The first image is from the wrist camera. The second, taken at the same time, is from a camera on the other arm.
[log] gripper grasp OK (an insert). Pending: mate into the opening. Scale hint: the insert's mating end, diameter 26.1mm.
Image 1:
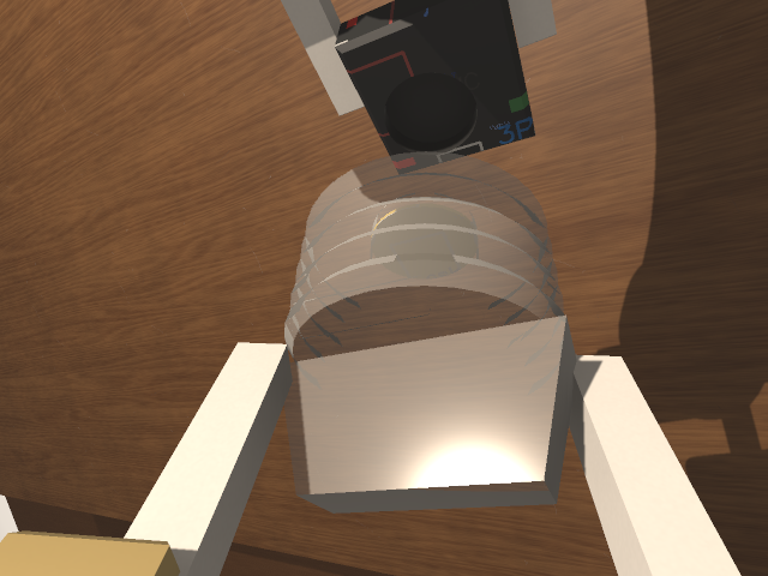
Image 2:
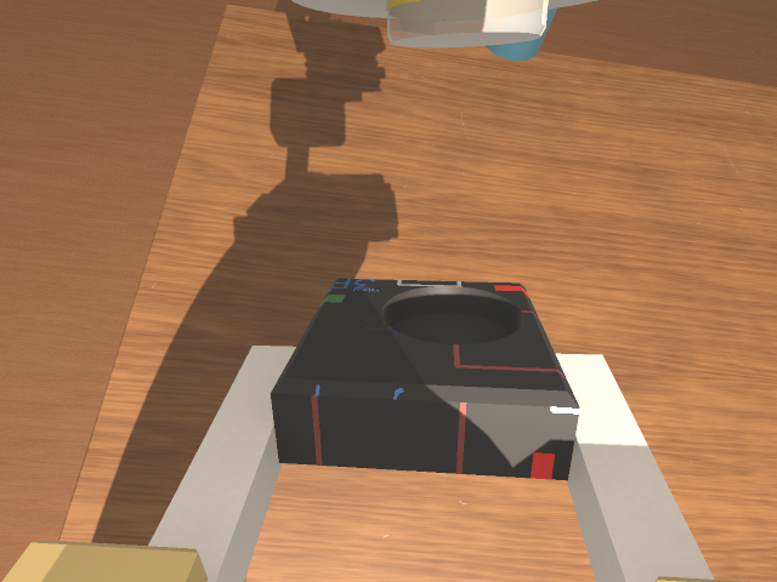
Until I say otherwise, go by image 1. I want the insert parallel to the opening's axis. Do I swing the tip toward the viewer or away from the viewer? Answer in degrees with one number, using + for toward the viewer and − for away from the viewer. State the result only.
0.8
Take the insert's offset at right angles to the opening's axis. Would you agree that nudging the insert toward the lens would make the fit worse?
Yes
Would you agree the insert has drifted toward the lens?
Yes
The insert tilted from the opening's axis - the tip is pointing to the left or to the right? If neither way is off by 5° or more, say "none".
none
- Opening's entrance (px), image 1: [430, 117]
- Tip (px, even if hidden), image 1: [424, 229]
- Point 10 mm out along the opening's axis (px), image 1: [429, 136]
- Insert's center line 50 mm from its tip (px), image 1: [423, 419]
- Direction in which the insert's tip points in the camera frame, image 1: [0.05, -0.80, 0.60]
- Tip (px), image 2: [464, 40]
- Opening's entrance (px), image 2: [451, 311]
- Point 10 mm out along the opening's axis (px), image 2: [453, 267]
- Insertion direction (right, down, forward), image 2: [0.01, 0.93, 0.37]
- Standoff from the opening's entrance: 5.13 cm
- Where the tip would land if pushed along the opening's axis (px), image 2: [452, 316]
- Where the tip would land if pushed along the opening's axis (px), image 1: [427, 111]
